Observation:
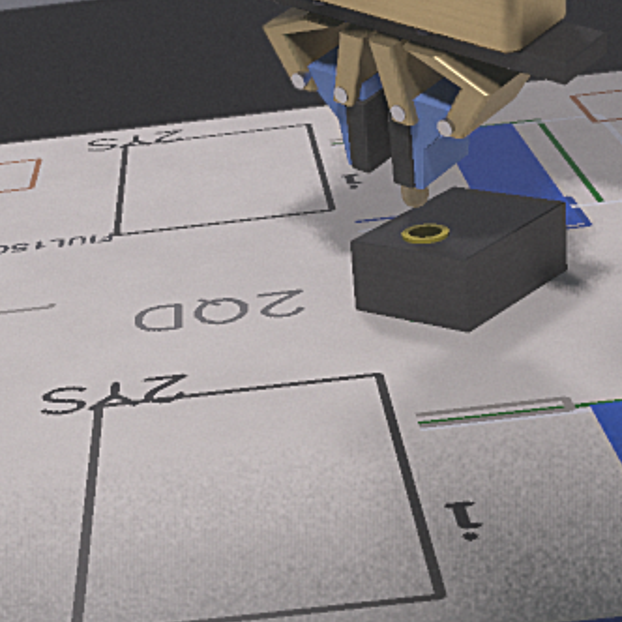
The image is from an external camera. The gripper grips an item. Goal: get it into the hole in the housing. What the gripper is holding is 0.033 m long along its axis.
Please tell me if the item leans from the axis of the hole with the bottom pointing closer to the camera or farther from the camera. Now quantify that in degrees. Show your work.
If it were straight, the item would be seen about 72° from end-on
It's seen about 60° from end-on
Its upper end leans 72 - 60 = 12° closer to the camera, so its bottom points farther from the camera
Answer: Farther, 12°

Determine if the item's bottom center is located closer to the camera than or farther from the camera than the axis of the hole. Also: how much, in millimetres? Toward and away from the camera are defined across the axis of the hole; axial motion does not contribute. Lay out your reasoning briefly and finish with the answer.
Bottom at [416, 205], hole at [425, 231]
Gap along the axis ≈ 7.4 mm
Pushed straight in, it lands at [417, 230]
Its miss has a component of 2.0 px farther from the camera
Scale that way ≈ 1.17 px/mm
Offset = 2.0 / 1.17 = 1.7 mm
Answer: Farther, 1.7 mm
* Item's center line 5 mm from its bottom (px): [414, 190]
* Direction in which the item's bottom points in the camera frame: [0.14, 0.79, 0.59]
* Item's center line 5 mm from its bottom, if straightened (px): [414, 188]
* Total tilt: 12°
